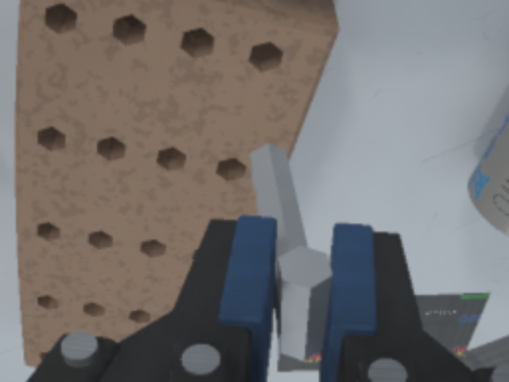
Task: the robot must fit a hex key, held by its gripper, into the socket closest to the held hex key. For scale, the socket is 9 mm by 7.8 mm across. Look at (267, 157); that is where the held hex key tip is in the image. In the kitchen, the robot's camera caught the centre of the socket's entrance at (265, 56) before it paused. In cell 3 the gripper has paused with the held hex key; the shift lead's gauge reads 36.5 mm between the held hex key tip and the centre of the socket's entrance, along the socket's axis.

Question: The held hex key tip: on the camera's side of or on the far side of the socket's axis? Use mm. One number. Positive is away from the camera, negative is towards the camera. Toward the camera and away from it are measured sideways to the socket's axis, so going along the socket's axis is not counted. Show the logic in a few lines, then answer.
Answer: Leading end at (267, 157), socket at (265, 56)
Gap along the axis ≈ 36.5 mm
Pushed straight in, it lands at (264, 59)
Its miss has a component of 2.9 px away from the camera
Scale that way ≈ 3.47 px/mm
Offset = 2.9 / 3.47 = 0.8 mm
Answer: 0.8

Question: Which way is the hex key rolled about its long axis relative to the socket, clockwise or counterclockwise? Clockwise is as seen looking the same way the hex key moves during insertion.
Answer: counterclockwise

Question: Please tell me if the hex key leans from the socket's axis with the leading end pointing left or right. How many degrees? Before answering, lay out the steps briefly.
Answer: Leading end at (267, 157)
30 mm back along its center line: (290, 272)
If it were straight, that would be at (271, 274)
The difference has a component of 18.6 px right
At about 5.96 px/mm, that's 18.6 / 5.96 = 3.1 mm
Its back end leans asin(3.1 / 30) = 6° that way, so its leading end points left
Answer: 6° left

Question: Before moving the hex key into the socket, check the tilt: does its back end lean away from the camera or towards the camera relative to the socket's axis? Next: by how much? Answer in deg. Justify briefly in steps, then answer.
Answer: If it were straight, the hex key would be seen about 41° from end-on
It's seen about 41° from end-on
Its back end leans 41 - 41 = 0°
Answer: 0°

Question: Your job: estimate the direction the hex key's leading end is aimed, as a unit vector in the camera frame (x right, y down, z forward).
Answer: [-0.16, -0.72, 0.68]

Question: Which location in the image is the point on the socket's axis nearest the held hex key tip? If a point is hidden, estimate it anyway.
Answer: (269, 154)

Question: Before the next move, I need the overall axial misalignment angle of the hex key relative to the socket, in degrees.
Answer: 6
